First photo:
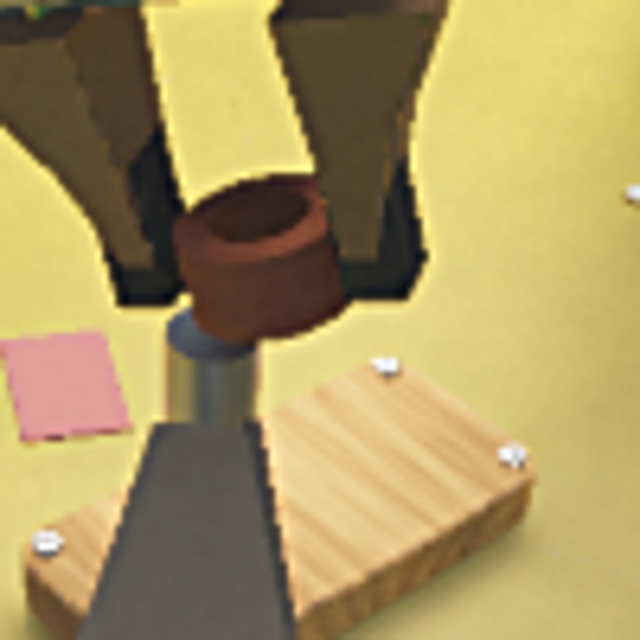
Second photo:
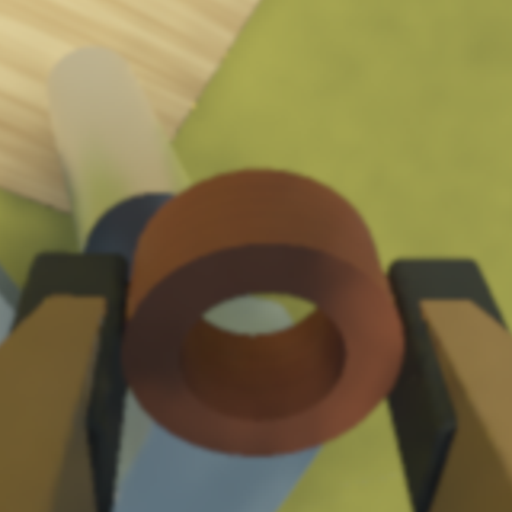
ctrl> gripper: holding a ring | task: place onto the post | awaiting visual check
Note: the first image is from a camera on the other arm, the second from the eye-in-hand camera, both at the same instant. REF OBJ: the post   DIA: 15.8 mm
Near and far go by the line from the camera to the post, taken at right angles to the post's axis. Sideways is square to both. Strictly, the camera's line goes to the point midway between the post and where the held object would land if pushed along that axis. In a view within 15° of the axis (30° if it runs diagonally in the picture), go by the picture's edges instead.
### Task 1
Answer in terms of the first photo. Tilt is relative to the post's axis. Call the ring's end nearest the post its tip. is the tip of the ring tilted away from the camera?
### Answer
no

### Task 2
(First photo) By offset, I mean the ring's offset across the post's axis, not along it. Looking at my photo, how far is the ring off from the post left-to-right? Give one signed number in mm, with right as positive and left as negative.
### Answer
+10.0 mm

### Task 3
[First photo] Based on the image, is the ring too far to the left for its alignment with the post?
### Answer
No

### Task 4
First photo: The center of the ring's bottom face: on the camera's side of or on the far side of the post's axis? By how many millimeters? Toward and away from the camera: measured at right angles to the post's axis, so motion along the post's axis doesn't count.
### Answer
camera's side, 2.3 mm

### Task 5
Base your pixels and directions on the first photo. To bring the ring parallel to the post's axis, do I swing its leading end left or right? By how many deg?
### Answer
left, 14°

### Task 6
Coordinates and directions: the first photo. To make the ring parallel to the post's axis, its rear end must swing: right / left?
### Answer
right
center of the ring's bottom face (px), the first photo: [278, 296]
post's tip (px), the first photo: [213, 332]
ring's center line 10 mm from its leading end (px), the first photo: [265, 241]
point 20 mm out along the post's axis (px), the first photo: [216, 227]
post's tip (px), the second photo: [149, 250]
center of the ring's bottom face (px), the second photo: [256, 276]
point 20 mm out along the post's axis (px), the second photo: [190, 360]
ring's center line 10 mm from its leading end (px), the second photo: [261, 333]
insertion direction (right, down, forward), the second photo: [-0.24, -0.55, 0.80]
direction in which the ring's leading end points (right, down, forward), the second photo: [0.02, -0.55, 0.84]
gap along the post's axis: 9.0 mm
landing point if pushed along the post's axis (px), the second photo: [233, 233]
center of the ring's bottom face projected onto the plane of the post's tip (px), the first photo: [276, 343]
